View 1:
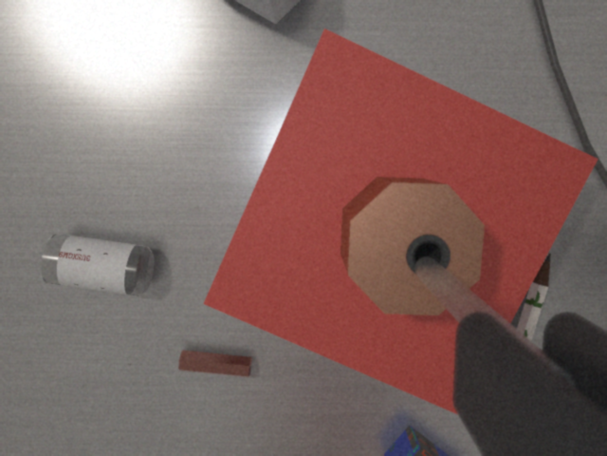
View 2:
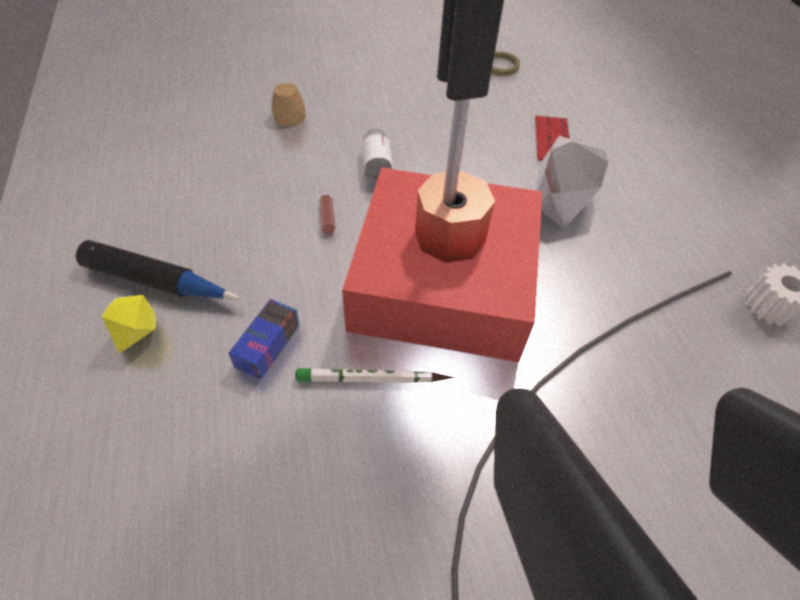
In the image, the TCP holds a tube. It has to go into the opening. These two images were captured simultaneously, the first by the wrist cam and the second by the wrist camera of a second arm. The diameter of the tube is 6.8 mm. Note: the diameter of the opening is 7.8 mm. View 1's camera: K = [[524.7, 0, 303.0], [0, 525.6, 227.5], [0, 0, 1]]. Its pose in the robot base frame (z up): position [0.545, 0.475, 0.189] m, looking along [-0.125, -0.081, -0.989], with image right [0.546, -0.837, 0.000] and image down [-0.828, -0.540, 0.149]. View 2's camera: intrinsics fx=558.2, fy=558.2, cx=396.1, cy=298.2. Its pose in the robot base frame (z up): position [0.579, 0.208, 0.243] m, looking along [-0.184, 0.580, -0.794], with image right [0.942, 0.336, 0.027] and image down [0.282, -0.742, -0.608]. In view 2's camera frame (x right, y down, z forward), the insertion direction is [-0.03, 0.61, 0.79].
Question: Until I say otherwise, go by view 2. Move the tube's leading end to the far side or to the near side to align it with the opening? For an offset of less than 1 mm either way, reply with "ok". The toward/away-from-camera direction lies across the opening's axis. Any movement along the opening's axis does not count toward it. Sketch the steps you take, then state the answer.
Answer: View 2: tip at [448, 198], opening at [455, 198]
View 1: tip at [426, 268], opening at [428, 256]
Let g be the gap along the axis, d the offset away from view 2's camera, and s the offset to the right in view 2
s ≈ -3.4 mm
In view 2 it looks -0.4 mm out along the axis: 0.74 g + 0.67 d + 0.01 s = -0.4
In view 1 it looks 1.7 mm out along the axis: 0.3 g - 0.91 d - 0.29 s = 1.7
Solving: g = 0.2 mm, d = -0.7 mm
Final answer: ok
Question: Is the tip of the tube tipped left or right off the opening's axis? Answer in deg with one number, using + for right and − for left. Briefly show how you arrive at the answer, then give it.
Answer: Tip at [448, 198]
50 mm back along its center line: [460, 116]
If it were straight, that would be at [460, 116]
The difference has a component of 0.0 px left
At about 2.2 px/mm, that's 0.0 / 2.2 = 0.0 mm
Its tail end leans asin(0.0 / 50) = 0° that way
Final answer: 0
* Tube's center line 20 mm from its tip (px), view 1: [445, 286]
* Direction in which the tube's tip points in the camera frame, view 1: [0.00, -0.15, 0.99]
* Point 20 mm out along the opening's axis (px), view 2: [459, 168]
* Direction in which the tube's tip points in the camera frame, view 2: [-0.03, 0.61, 0.79]
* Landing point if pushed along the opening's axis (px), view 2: [448, 199]
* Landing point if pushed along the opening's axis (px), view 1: [426, 268]
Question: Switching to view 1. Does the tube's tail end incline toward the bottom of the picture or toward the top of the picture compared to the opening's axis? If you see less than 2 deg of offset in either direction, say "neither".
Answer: neither
